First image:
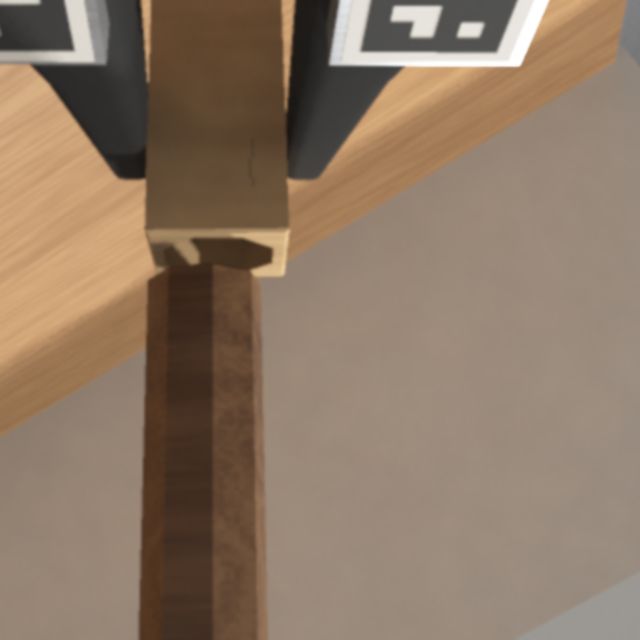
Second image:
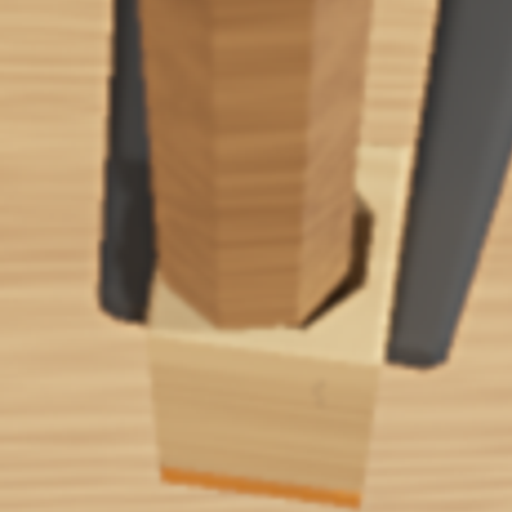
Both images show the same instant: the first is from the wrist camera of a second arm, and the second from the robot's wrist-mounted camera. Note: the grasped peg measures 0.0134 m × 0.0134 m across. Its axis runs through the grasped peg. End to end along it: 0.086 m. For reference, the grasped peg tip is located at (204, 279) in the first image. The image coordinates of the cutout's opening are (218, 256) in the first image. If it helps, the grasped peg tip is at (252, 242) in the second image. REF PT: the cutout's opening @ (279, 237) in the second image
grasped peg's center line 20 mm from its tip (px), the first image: (204, 440)
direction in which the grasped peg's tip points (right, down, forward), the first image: [-0.01, -0.93, 0.38]
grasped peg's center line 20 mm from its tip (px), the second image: (252, 136)
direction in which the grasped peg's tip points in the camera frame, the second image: [-0.04, 0.48, 0.88]
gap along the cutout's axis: 2.5 mm
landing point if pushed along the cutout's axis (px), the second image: (251, 255)
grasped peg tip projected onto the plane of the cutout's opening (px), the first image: (204, 260)
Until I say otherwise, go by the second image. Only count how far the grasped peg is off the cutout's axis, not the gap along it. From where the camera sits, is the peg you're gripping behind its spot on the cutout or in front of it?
In front
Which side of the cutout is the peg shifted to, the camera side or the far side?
The camera side, 1.4 mm.
